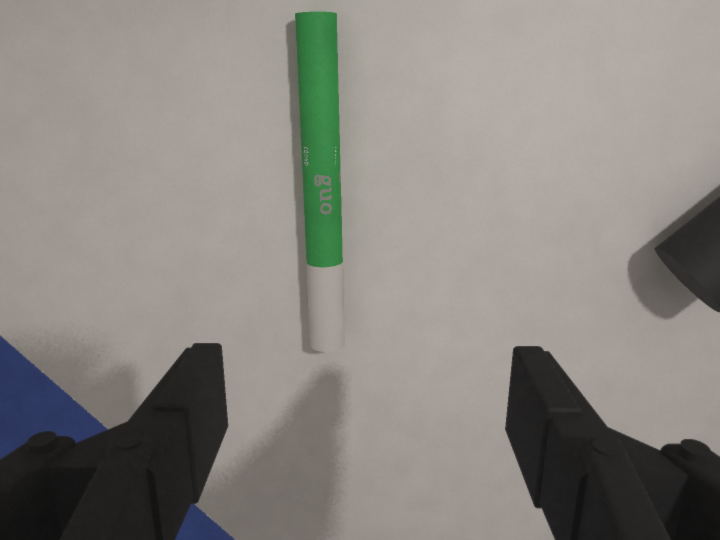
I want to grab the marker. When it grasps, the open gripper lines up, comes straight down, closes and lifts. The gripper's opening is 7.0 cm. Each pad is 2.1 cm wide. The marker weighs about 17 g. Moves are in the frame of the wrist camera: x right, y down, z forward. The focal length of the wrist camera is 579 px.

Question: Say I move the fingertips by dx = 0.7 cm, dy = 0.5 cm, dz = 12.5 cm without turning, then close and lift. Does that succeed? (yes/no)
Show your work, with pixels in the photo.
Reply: Open fingertips: (303, 342) and (454, 344)
Their height above the table: 0.7 cm
Way in: clear.
The fingers overlap it by 0.9 cm from their tips.
Width at the pads: 1.7 cm
Once gripped, the pads press on it about 5° from head-on.
Weight: about 17 g
Center of mass: (322, 194), 6.6 cm horizontally from the middle of where it's gripped
The pads can hold that.
Answer: yes
